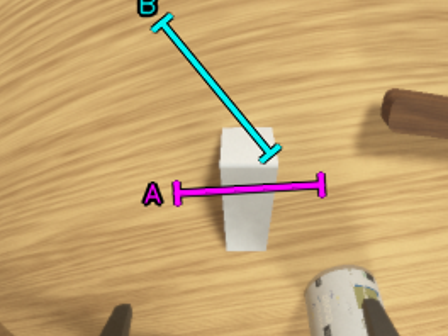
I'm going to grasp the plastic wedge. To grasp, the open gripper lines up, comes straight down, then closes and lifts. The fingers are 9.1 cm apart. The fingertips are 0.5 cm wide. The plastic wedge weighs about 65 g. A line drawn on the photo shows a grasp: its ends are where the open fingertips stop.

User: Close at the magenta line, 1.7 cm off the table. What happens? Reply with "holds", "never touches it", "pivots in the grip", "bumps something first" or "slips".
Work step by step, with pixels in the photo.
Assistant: Open fingertips: (177, 193) and (321, 184)
Way in: clear.
The fingers overlap it by 1.6 cm from their tips.
Width at the pads: 2.9 cm
Once gripped, the pads press on it head-on.
Weight: about 65 g
Center of mass: (247, 189), 0.2 cm horizontally from the middle of where it's gripped
The pads can hold that.
Answer: holds
